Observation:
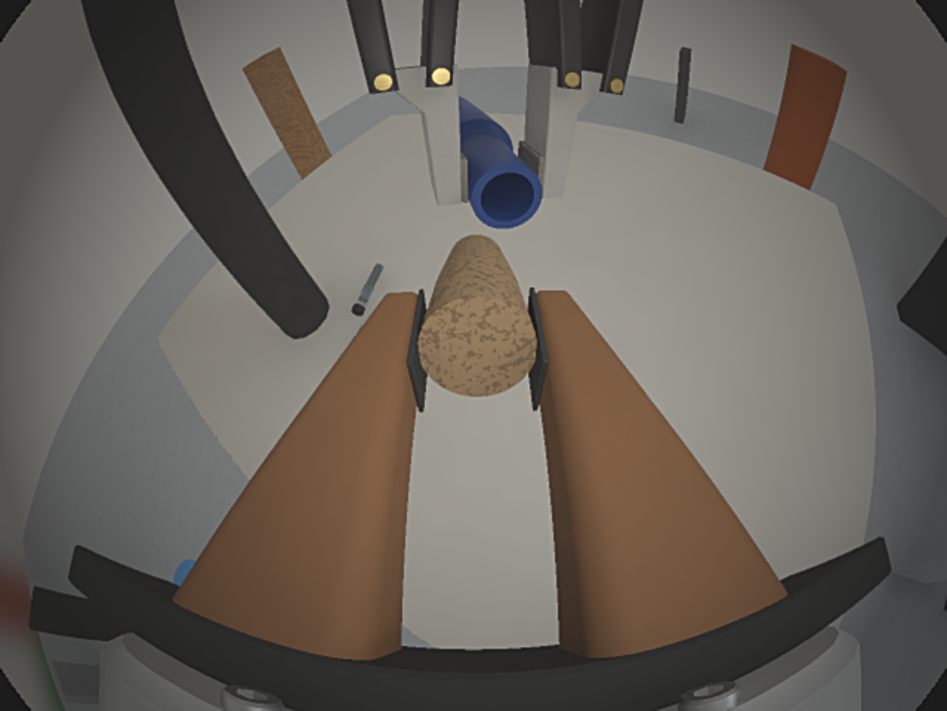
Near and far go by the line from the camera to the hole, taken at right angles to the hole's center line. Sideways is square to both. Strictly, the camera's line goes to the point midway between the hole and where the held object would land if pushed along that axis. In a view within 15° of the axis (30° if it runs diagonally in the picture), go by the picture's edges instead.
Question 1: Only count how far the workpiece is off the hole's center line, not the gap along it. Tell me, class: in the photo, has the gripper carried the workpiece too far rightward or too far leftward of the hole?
It has carried it too far leftward.

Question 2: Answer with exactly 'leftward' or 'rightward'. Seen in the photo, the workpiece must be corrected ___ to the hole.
rightward

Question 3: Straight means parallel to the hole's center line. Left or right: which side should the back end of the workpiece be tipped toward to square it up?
Right

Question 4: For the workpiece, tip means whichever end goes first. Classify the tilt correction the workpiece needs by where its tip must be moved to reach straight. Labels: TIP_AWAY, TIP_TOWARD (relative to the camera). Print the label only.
TIP_TOWARD
